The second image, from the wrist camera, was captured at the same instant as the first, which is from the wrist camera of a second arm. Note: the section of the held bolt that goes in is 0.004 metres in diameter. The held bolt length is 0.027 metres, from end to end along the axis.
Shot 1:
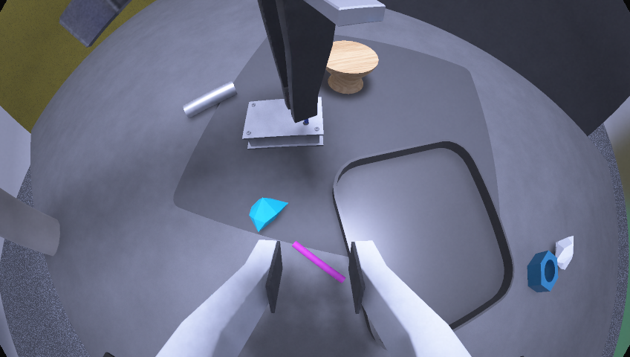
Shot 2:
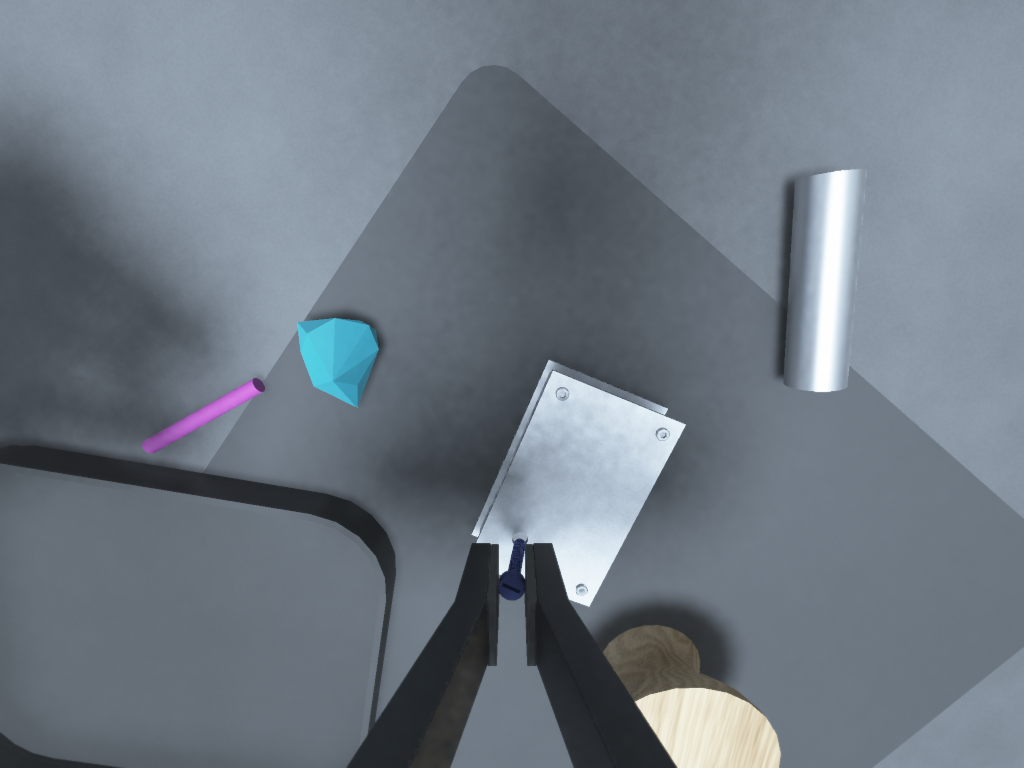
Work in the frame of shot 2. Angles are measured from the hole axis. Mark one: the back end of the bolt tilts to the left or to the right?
left
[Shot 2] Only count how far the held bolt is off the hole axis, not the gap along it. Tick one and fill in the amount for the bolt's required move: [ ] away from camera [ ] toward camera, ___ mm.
Toward camera, 1 mm
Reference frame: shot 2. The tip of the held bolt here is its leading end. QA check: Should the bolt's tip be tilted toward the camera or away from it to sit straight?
The tip should be tilted 8.1° toward the camera.
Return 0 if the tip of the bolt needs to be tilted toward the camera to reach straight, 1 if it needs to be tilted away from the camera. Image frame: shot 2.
0
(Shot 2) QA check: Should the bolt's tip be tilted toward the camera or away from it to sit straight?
The tip should be tilted 8.1° toward the camera.
